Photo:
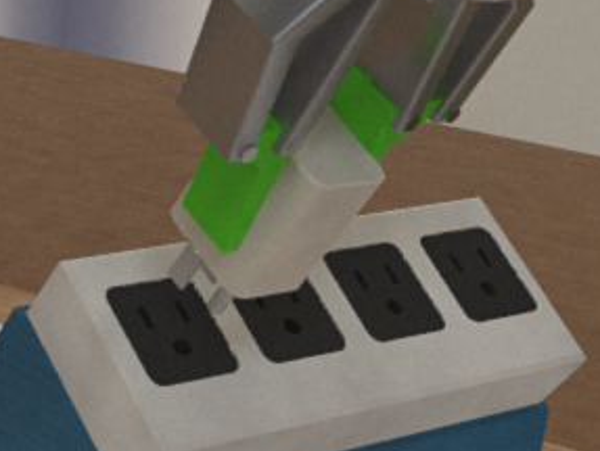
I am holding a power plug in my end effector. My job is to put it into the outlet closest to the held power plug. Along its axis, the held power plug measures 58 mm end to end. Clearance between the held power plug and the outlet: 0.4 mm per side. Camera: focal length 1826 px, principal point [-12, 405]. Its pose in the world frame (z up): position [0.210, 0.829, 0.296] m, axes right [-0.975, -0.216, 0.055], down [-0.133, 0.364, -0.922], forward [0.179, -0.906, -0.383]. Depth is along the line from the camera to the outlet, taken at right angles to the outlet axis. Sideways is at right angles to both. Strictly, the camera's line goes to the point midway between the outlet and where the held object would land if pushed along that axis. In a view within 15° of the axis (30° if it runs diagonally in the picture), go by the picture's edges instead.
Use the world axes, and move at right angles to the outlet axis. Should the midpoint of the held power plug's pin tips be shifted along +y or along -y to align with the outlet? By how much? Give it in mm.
0 mm
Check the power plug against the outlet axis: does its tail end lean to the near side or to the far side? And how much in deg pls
far side, 8°
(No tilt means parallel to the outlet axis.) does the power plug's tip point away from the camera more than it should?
no
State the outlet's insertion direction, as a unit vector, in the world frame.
[0.42, -0.41, -0.81]
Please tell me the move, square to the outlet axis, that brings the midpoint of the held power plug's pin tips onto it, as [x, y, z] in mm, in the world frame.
[0.2, -0.1, 0.2]
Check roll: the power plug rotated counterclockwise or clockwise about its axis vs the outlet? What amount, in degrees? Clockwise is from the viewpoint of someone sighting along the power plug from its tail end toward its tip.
counterclockwise, 4°
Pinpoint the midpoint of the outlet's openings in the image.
[172, 329]
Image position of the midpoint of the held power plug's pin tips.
[201, 292]
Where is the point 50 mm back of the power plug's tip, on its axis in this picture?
[300, 159]
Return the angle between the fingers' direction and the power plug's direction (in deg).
7°
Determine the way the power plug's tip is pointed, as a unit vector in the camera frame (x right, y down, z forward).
[-0.42, 0.62, 0.66]
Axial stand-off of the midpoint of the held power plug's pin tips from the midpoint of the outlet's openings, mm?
18 mm
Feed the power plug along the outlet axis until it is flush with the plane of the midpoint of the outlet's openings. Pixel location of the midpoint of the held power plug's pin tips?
[173, 330]
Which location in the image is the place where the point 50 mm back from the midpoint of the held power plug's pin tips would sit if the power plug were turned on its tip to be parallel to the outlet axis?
[293, 173]
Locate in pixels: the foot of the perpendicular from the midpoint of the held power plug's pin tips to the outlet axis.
[201, 292]
